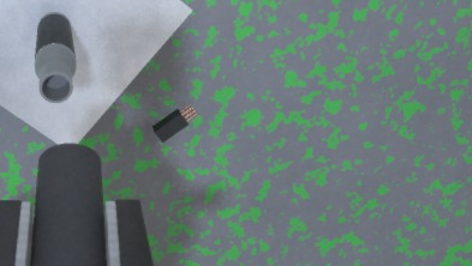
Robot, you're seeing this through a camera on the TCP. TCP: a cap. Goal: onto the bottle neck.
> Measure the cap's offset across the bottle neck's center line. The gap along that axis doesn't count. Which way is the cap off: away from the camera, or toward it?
away
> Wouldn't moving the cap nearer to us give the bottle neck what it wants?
Yes
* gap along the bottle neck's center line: 36.2 mm
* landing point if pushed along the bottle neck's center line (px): [65, 100]
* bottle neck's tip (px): [56, 87]
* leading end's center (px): [69, 162]
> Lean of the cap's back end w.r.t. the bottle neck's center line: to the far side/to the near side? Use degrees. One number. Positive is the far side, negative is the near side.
21
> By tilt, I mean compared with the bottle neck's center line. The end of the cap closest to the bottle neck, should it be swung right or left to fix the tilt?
It should be swung left.
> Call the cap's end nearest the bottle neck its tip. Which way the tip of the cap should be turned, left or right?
It should be turned to the left.
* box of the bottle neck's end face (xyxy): [38, 71, 73, 103]
